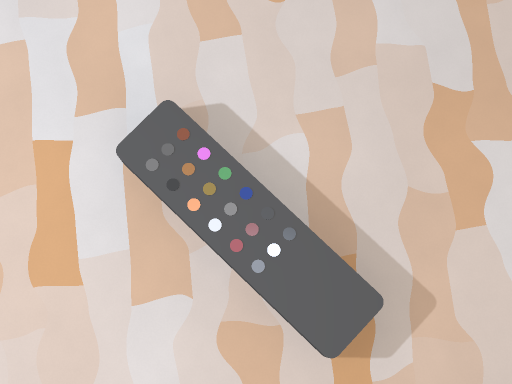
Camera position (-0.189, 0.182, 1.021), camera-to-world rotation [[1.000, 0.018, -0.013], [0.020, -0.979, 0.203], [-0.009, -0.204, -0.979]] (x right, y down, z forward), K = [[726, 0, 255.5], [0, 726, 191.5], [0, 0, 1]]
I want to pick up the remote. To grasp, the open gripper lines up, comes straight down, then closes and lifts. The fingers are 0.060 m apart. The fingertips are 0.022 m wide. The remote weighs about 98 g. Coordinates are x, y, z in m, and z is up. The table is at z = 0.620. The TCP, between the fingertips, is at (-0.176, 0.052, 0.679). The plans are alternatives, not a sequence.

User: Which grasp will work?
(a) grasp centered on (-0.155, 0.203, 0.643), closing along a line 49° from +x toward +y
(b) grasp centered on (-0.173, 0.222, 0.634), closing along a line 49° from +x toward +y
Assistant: (b)

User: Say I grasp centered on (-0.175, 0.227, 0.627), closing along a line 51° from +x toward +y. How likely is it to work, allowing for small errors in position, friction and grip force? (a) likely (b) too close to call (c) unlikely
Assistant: a

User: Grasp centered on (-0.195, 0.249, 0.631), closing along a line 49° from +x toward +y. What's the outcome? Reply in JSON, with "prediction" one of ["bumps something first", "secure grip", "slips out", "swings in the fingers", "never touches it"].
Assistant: {"prediction": "secure grip"}

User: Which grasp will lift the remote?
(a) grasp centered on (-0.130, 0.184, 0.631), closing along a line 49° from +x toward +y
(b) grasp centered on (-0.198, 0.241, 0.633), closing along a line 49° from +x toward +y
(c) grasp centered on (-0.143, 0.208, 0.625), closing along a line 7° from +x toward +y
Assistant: (b)

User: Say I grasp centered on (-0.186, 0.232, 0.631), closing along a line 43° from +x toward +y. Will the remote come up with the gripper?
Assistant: Yes

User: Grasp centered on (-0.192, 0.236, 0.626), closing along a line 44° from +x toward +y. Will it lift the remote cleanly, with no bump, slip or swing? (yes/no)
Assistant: yes
